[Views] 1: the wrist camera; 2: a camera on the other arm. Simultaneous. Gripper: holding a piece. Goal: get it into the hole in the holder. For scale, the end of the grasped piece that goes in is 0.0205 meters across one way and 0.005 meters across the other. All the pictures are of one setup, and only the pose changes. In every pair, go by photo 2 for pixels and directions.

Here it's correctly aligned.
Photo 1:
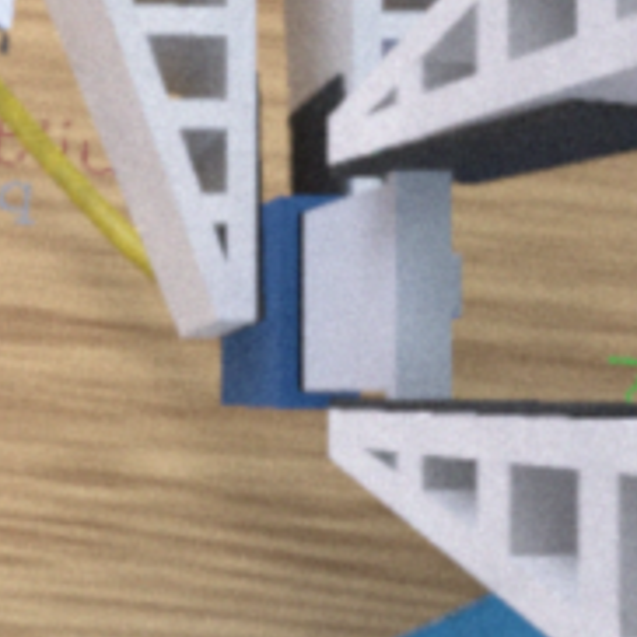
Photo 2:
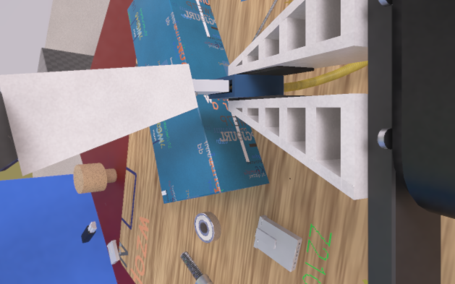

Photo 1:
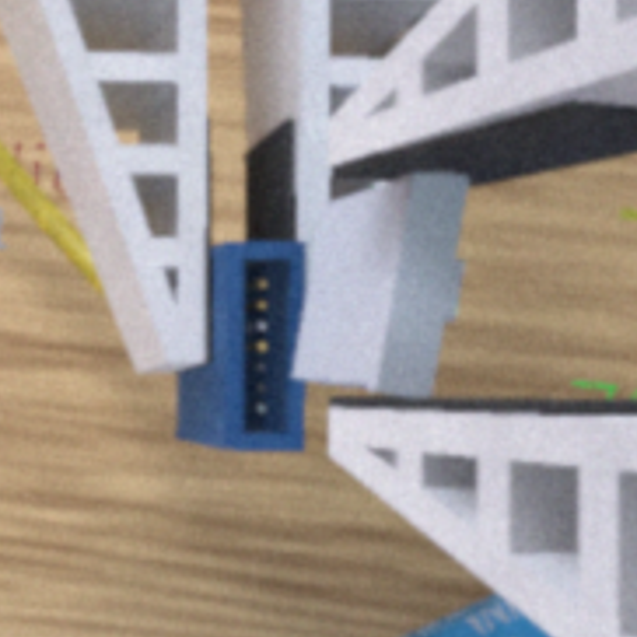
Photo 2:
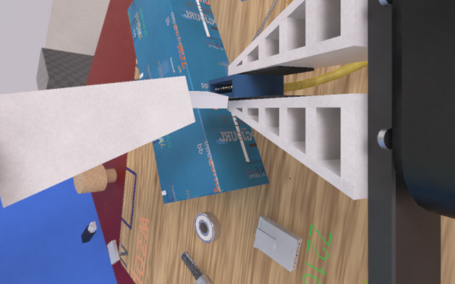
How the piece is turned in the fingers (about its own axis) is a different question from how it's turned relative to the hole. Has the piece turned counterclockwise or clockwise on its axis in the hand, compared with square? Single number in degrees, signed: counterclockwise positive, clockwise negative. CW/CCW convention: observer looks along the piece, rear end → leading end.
-9

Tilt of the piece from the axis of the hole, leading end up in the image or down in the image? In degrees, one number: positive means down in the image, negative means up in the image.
0

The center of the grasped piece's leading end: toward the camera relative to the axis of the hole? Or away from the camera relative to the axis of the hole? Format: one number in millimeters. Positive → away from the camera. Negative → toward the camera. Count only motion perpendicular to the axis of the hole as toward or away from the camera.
-6
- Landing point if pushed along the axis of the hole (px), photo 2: [226, 99]

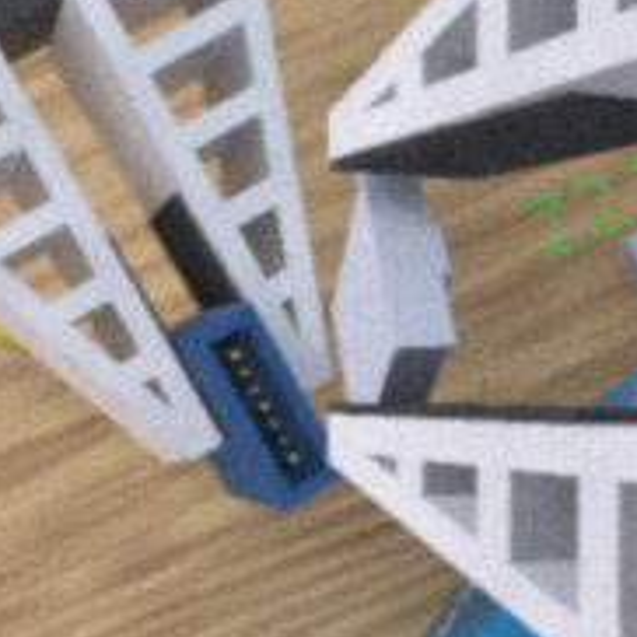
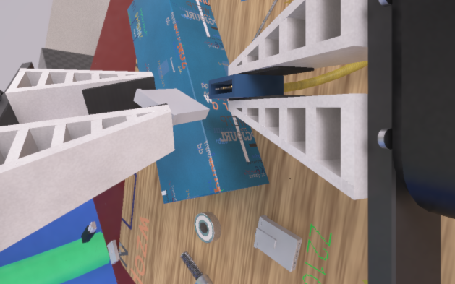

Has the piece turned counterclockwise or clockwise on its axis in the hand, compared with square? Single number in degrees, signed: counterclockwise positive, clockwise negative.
4

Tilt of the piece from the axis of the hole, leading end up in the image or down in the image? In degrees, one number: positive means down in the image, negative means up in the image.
-3

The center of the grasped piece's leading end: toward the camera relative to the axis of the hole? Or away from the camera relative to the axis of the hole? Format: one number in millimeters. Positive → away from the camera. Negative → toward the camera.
0
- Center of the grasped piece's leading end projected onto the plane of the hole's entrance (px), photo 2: [219, 103]

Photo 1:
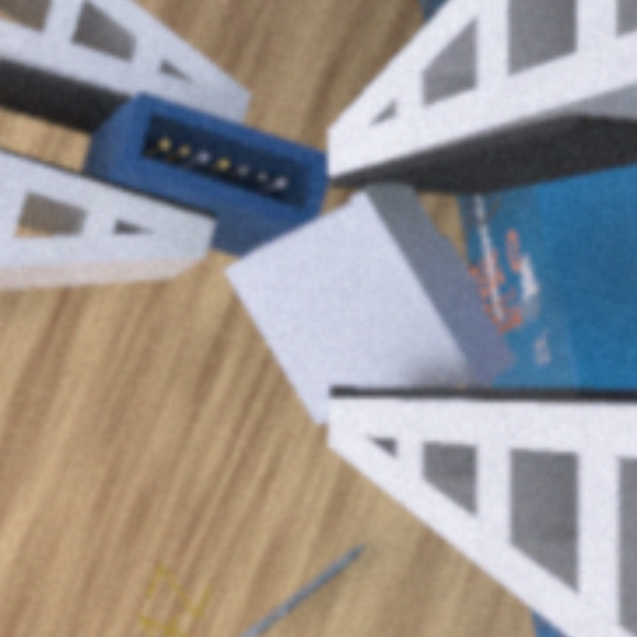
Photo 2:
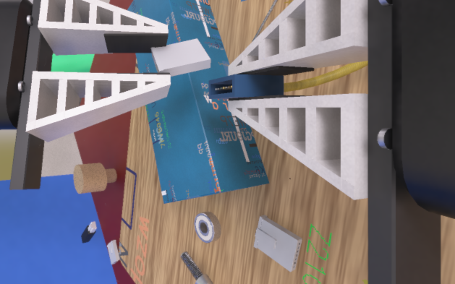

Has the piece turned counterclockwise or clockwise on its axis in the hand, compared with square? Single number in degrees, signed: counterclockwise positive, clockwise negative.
29

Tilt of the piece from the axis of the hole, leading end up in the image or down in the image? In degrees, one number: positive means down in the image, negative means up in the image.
-14

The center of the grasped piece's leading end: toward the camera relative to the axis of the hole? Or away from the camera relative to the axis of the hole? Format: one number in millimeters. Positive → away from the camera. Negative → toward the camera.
14
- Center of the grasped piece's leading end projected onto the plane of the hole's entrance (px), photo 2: [210, 52]

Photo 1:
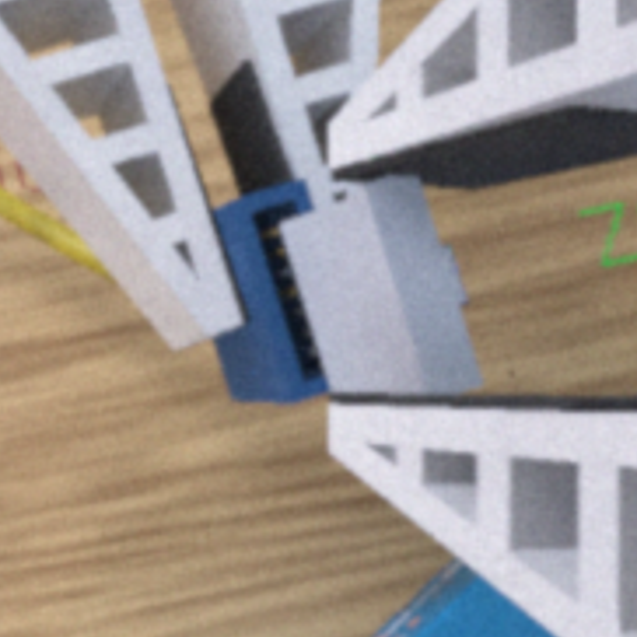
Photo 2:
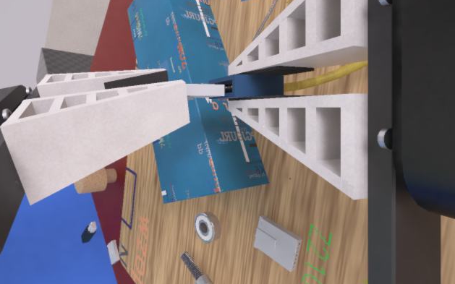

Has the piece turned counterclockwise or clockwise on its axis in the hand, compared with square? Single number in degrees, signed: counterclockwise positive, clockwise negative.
18

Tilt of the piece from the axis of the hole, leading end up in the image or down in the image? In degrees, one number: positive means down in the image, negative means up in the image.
0

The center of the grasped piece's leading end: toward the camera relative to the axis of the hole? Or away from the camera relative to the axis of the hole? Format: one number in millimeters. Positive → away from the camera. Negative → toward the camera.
2
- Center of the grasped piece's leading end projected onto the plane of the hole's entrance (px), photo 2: [218, 91]

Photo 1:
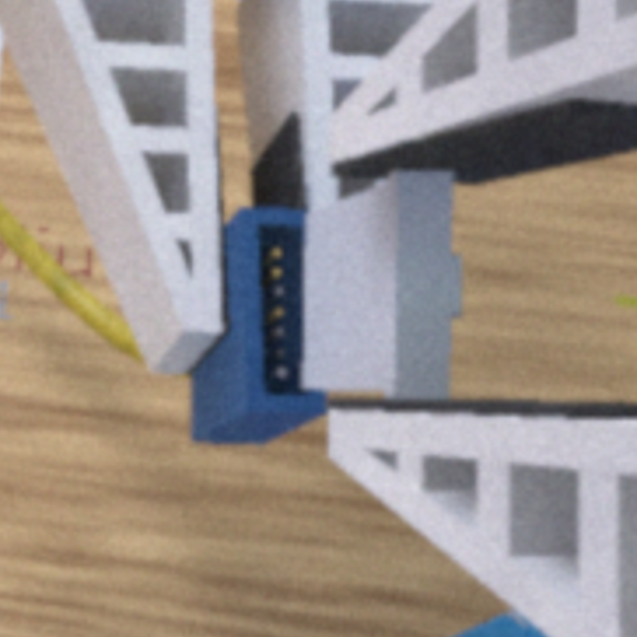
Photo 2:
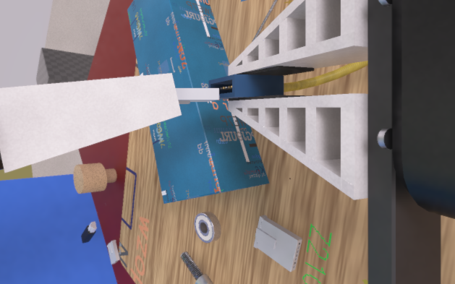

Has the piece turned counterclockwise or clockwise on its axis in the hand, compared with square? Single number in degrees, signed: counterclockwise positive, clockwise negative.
-1

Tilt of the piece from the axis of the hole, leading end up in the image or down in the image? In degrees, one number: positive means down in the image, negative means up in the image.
-1

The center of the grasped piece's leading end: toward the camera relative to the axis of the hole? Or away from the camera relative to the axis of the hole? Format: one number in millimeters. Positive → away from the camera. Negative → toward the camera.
0
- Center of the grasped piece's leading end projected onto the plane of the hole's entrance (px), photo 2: [220, 95]
